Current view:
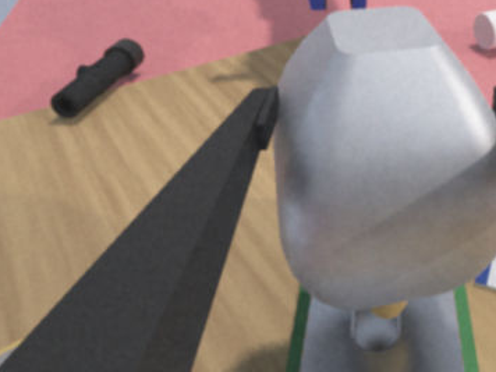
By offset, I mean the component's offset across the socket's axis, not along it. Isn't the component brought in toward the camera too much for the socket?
No
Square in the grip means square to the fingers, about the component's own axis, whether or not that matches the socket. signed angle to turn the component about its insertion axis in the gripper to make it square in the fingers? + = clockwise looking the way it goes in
+12.5°
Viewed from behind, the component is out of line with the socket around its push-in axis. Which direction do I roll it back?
Clockwise
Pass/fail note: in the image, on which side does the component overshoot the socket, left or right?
Right
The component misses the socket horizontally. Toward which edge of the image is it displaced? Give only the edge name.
right
